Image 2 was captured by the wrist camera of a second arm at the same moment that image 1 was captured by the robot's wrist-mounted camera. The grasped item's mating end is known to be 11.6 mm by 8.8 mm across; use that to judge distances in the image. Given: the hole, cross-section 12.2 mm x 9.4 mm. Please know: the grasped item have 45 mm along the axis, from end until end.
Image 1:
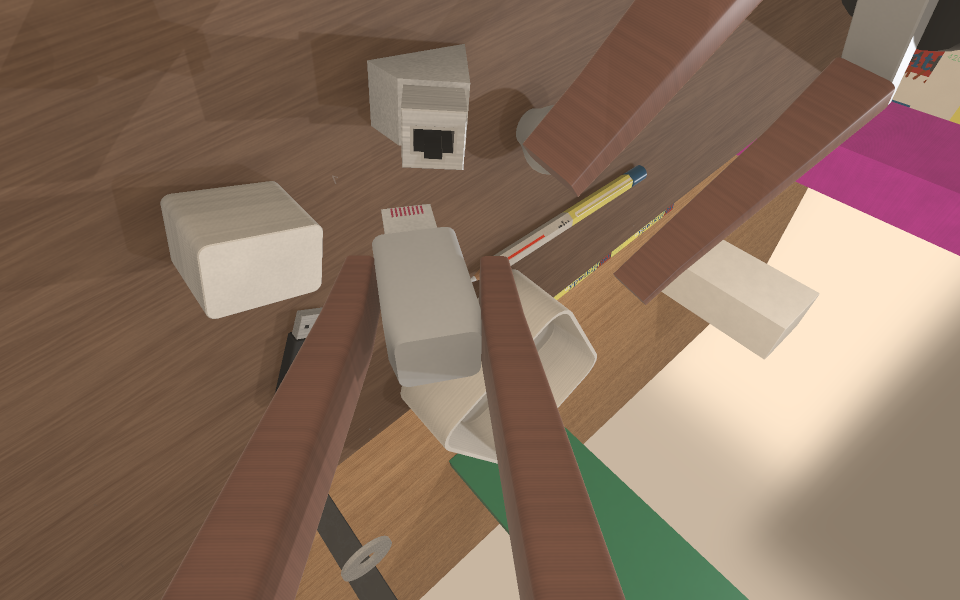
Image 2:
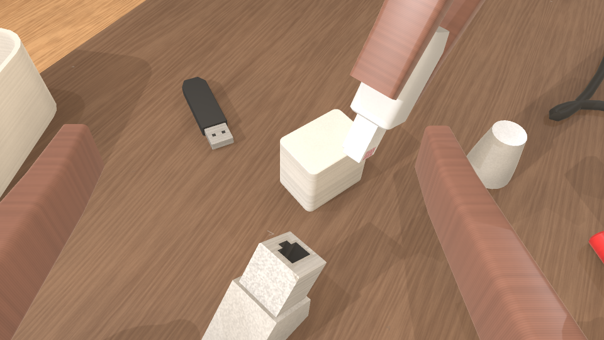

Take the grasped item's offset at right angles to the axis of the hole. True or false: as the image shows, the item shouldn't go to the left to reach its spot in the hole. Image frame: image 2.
False
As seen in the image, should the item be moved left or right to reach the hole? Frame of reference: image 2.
Left
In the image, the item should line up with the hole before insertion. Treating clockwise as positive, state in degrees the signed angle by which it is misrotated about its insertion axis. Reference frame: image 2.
-4°
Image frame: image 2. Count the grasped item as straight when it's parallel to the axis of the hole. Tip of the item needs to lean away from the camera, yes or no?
No
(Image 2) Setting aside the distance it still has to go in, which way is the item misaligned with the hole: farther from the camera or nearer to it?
Farther
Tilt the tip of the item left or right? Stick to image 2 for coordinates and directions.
Left
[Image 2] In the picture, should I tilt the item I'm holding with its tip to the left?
Yes
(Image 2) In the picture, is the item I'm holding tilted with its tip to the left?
No
